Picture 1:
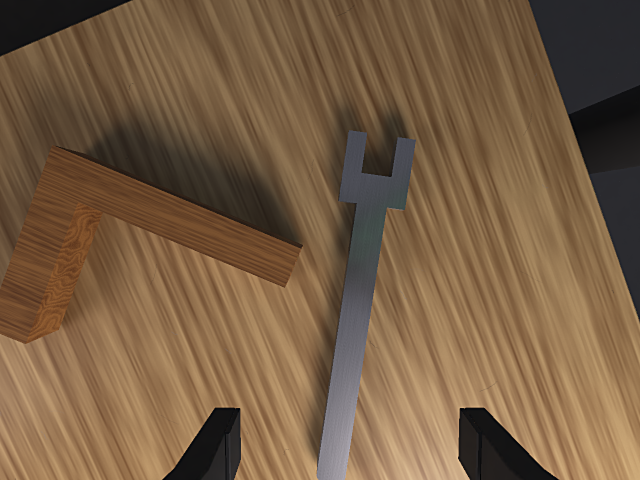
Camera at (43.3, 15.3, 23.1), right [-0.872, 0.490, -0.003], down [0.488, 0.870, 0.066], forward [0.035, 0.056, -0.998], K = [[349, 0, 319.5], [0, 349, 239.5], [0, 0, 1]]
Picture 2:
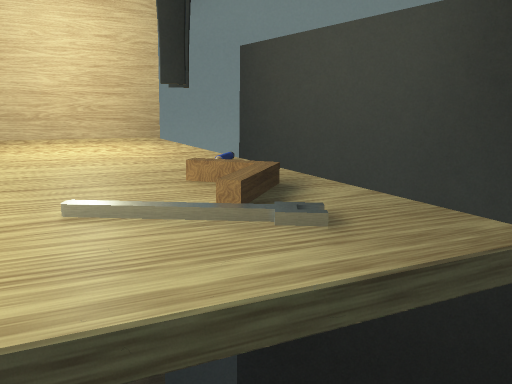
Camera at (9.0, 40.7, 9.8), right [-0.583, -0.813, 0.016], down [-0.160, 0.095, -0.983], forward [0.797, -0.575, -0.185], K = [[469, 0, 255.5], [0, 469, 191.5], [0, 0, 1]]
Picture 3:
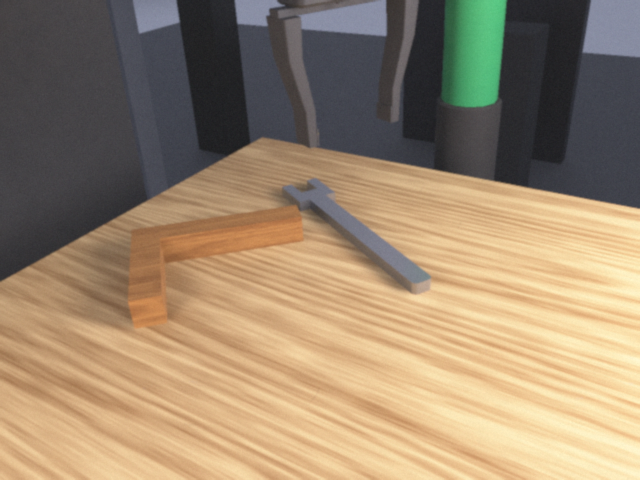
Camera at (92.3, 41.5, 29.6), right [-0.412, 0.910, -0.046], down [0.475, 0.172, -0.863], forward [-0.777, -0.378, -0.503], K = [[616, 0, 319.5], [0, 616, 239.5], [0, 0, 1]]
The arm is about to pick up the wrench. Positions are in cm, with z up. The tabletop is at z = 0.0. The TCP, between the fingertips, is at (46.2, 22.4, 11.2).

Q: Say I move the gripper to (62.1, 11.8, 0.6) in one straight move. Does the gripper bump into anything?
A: Yes.
